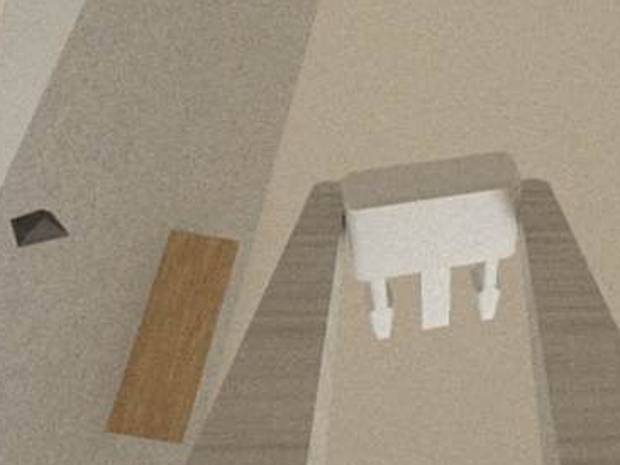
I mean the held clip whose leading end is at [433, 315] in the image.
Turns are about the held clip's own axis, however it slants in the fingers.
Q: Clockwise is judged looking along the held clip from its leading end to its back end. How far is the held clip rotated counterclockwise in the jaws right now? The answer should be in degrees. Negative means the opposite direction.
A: -10
